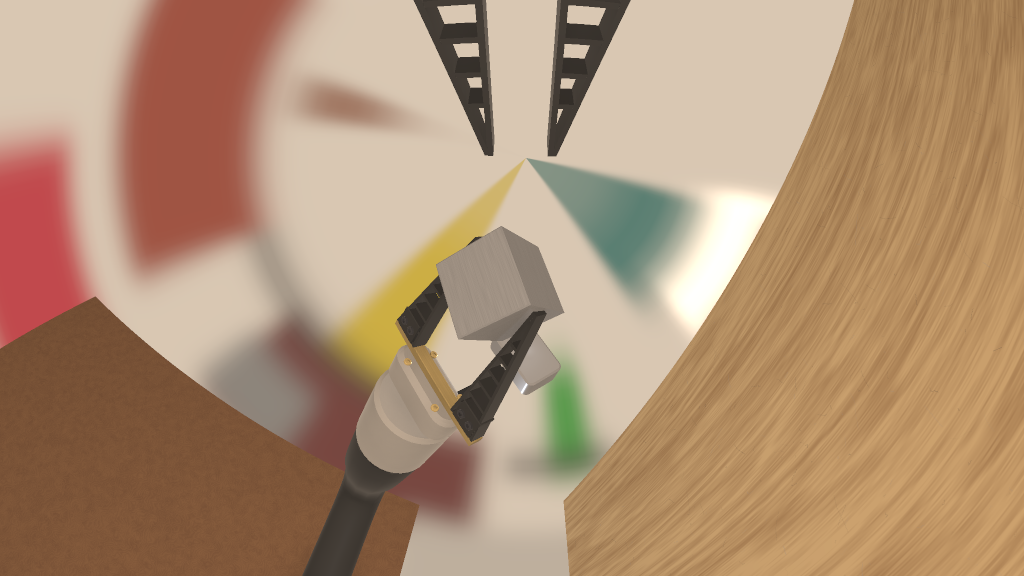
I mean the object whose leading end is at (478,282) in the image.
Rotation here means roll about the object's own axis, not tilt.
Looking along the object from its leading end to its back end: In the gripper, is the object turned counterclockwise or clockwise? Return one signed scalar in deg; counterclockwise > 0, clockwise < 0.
-17
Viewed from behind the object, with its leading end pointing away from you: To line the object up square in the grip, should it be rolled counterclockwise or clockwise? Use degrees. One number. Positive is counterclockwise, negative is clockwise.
-17
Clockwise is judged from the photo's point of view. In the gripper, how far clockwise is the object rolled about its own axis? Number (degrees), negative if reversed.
17
